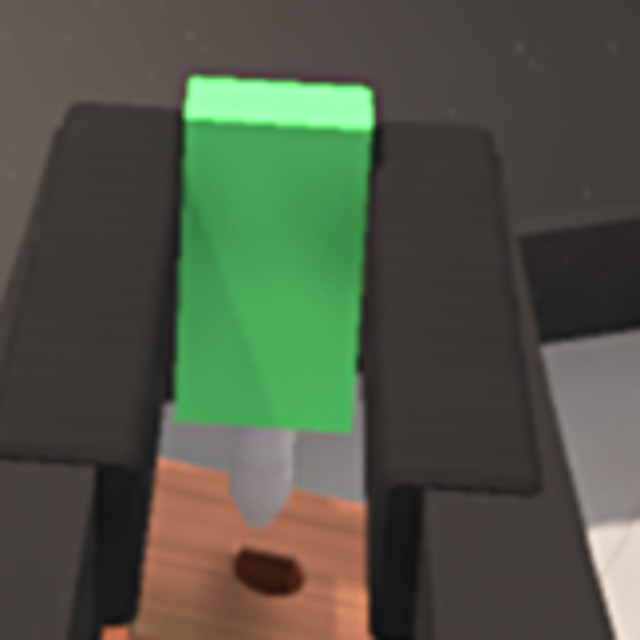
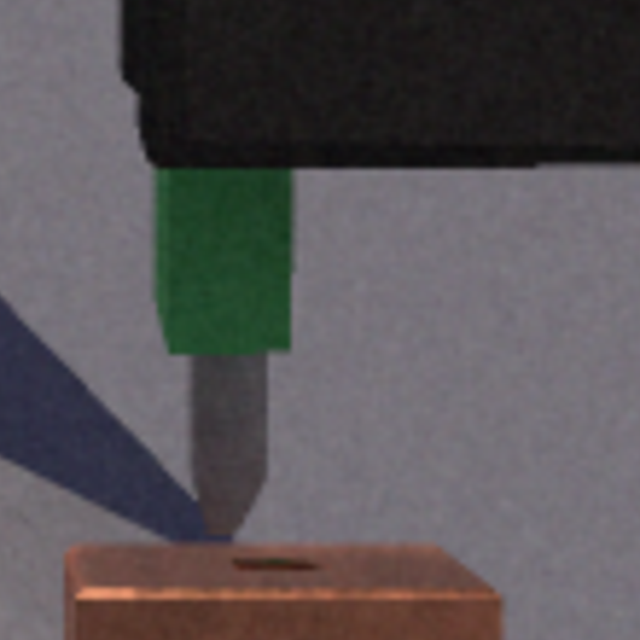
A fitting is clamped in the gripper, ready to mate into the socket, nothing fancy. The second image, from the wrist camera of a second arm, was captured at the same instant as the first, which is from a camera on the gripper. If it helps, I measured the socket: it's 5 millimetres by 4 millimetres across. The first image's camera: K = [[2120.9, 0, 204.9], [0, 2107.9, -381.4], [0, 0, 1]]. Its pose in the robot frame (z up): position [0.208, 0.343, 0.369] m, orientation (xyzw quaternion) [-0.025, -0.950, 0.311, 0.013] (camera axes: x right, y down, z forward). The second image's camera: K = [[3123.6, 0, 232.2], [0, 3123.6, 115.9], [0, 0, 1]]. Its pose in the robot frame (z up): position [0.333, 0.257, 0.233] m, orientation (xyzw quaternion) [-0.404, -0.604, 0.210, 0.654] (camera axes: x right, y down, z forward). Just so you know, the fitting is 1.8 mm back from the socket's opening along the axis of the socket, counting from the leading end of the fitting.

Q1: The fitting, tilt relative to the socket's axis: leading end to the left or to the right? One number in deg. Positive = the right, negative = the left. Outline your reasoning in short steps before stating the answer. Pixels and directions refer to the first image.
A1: Leading end at [258, 519]
30 mm back along its center line: [277, 140]
If it were straight, that would be at [359, 156]
The difference has a component of 83.1 px to the left
At about 15.08 px/mm, that's 83.1 / 15.08 = 5.5 mm
Its back end leans asin(5.5 / 30) = 11° that way, so its leading end points to the right
Final answer: 11
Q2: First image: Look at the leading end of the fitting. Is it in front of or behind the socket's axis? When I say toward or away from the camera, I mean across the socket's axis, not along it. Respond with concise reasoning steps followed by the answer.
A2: The first image: leading end at [258, 519], socket at [268, 568]
The second image: leading end at [218, 528], socket at [271, 564]
Let g be the gap along the axis, d the offset away from the first image's camera, and s the offset to the right in the first image
s ≈ -1.6 mm
In the first image it looks 2.8 mm out along the axis: 0.77 g + 0.64 d = 2.8
In the second image it looks -2.4 mm across the axis (right is positive): -1.0 d + 0.06 s = -2.4
Solving: g = 1.7 mm, d = 2.3 mm
Final answer: Behind
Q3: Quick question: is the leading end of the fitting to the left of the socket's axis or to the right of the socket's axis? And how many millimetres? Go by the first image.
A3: Left, 1.6 mm
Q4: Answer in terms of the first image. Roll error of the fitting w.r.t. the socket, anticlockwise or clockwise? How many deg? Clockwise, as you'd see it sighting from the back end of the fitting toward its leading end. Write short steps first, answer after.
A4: Across its leading end, its midline runs from [244, 518] to [271, 520]
Matched to the socket, that would run from [244, 518] to [271, 520]
So it's rolled about 0°
Final answer: 0°
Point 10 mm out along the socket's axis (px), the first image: [301, 451]
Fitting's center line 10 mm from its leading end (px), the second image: [219, 313]
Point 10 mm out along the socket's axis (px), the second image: [273, 345]
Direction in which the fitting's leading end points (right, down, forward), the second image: [-0.01, 0.99, 0.15]
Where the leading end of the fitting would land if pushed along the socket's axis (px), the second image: [218, 567]
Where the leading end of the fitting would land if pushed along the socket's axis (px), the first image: [252, 539]
